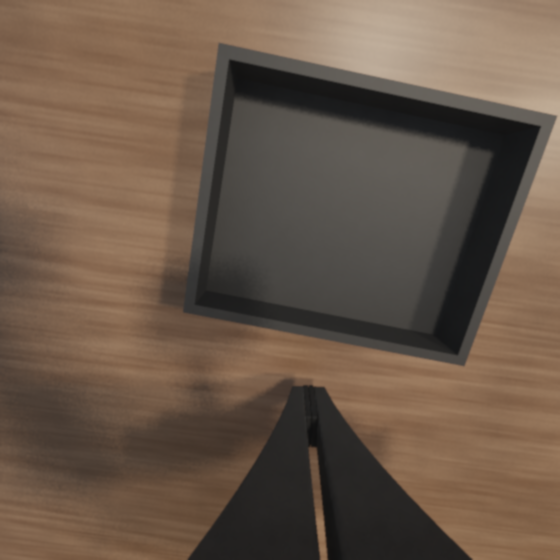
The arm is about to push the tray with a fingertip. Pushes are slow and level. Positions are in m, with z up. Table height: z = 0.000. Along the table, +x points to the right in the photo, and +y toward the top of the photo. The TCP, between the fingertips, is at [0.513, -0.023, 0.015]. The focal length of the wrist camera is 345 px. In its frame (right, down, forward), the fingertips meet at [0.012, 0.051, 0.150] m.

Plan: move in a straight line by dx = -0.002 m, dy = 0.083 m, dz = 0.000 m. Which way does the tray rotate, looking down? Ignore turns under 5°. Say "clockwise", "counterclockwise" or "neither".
clockwise
